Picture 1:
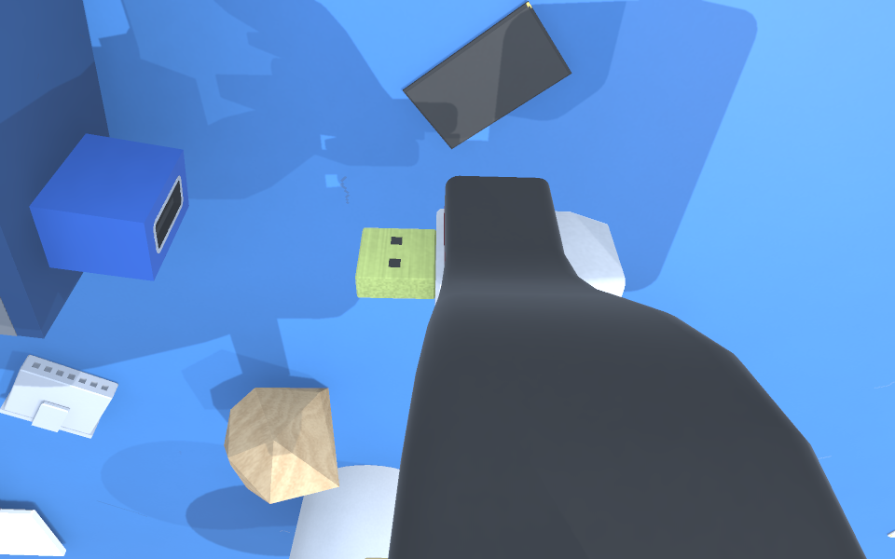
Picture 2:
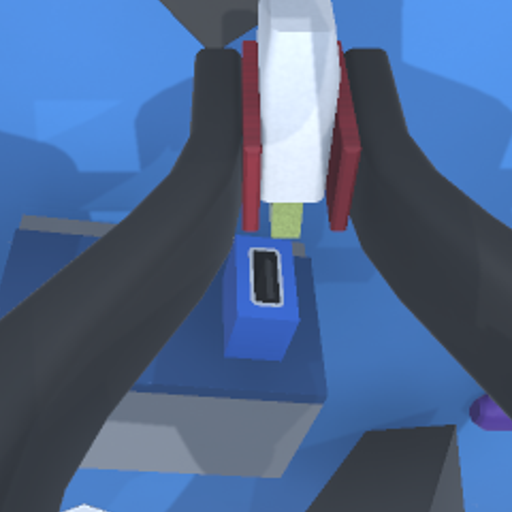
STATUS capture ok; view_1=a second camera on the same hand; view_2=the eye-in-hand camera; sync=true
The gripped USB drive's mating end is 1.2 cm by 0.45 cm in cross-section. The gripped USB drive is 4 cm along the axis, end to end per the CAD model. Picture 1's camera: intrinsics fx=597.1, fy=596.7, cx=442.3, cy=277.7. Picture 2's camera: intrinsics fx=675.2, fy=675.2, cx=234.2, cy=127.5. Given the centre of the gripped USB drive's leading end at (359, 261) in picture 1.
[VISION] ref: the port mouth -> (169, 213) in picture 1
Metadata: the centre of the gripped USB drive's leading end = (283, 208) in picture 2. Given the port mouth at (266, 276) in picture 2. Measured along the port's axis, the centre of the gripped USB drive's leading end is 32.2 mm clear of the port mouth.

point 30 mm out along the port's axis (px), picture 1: (349, 240)
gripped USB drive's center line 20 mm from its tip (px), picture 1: (485, 264)
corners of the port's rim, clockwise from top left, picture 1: (179, 178), (181, 202), (158, 250), (154, 225)
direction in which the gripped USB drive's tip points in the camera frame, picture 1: [-1.00, -0.02, -0.02]
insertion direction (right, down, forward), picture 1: [-0.98, -0.14, -0.16]
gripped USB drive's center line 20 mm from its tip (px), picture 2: (290, 118)
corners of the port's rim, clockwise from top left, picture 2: (252, 249), (276, 252), (280, 304), (254, 301)
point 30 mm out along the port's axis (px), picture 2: (302, 176)
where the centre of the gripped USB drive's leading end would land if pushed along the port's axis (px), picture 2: (245, 316)
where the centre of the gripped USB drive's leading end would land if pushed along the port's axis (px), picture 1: (145, 230)

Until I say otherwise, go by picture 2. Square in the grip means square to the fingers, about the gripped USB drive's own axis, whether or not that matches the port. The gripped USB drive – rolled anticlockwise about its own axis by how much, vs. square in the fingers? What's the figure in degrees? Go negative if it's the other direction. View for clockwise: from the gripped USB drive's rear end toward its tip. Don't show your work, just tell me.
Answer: 0

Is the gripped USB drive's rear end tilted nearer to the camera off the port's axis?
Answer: yes

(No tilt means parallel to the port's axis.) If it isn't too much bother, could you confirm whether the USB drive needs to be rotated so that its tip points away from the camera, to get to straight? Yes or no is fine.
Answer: No

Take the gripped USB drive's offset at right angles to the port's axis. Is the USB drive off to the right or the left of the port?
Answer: It's off to the left.

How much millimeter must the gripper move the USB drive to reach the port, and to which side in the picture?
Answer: 1.1 mm to the right

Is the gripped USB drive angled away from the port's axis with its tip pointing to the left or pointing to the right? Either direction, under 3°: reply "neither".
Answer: right

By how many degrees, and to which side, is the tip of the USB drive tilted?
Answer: 10° to the right

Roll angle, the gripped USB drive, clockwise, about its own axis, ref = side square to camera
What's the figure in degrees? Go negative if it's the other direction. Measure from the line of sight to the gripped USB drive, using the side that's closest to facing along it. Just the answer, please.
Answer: -6

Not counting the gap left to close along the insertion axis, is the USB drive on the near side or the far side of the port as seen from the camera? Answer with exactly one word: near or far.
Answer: near
